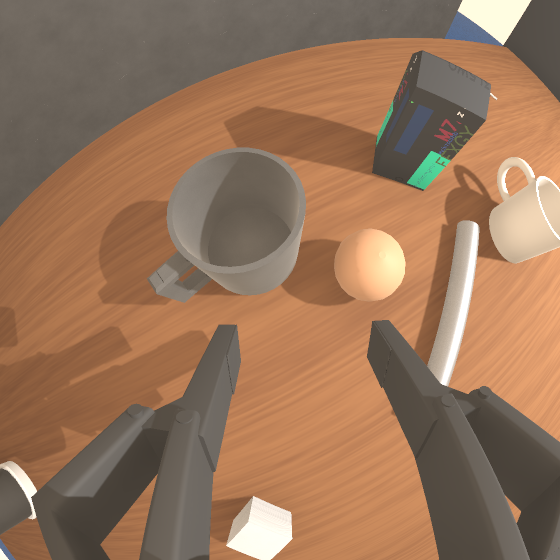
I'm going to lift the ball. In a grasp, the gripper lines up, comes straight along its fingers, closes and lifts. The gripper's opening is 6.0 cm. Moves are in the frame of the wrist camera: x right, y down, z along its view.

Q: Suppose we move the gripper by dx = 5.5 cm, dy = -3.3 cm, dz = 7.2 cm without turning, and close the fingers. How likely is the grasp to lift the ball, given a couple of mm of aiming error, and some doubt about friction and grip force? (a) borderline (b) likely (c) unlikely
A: b

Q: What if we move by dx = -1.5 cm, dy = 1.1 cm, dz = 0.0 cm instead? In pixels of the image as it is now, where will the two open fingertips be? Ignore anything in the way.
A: (209, 364) and (338, 362)

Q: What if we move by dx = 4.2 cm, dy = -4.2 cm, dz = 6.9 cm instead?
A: (313, 261) and (391, 260)

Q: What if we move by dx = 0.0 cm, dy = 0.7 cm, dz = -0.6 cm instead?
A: (237, 362) and (372, 358)

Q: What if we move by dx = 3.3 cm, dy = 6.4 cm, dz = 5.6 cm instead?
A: (300, 409) and (380, 402)
